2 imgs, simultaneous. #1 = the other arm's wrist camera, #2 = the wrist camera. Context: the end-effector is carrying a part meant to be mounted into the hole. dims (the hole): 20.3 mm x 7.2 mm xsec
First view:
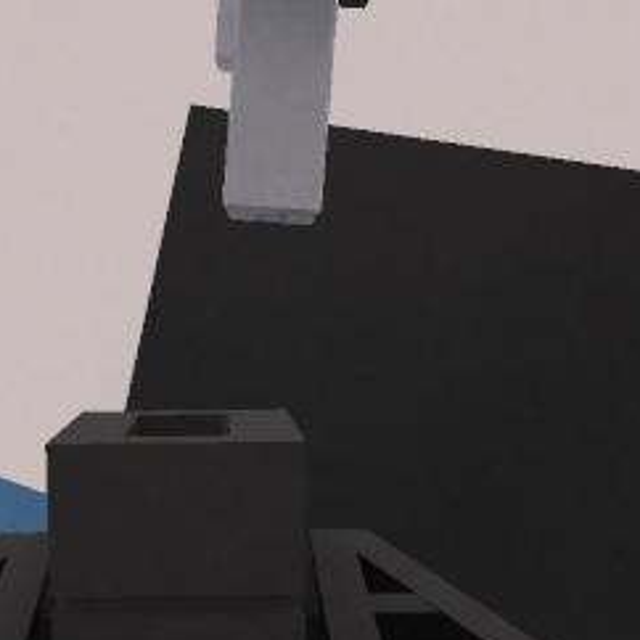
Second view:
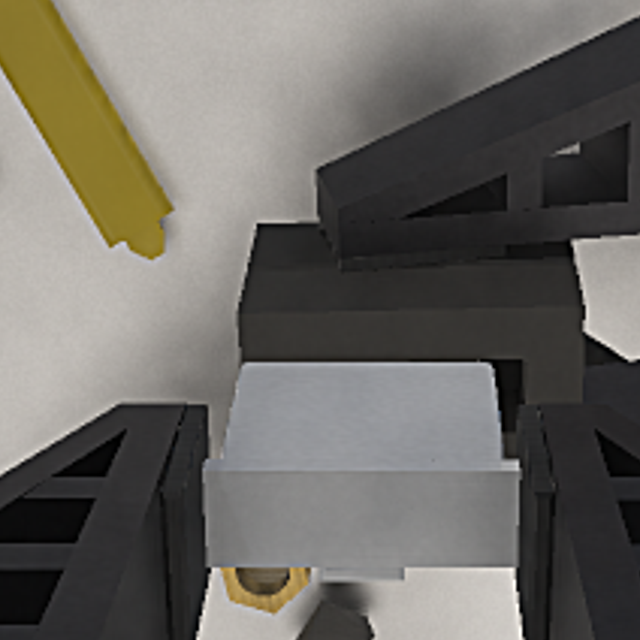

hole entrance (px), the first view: [180, 424]
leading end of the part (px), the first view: [270, 217]
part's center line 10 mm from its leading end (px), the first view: [281, 74]
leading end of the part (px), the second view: [367, 401]
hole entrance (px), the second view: [412, 398]
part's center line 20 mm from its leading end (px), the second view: [362, 503]
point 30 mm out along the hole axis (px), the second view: [410, 572]
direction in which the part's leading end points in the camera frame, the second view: [0.02, -0.43, 0.90]
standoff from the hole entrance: 14.9 mm
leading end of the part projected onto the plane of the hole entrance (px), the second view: [371, 327]
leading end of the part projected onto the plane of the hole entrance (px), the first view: [271, 420]
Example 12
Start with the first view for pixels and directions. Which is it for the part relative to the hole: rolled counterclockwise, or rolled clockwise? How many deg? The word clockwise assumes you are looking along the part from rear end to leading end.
clockwise, 2°
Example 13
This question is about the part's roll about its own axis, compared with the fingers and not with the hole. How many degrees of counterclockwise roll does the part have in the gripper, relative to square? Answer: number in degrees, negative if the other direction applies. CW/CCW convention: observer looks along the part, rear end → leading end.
0
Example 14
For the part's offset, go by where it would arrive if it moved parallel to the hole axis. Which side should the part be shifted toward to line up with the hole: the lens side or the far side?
the lens side
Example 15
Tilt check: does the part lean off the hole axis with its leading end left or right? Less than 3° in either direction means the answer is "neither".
left
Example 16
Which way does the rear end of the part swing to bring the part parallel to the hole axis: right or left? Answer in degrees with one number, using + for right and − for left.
-5
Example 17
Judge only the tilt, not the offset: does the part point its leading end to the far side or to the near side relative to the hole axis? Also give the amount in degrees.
far side, 1°
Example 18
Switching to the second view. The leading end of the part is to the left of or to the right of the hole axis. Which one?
left
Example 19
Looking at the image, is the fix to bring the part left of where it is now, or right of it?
The fix is to bring it right.
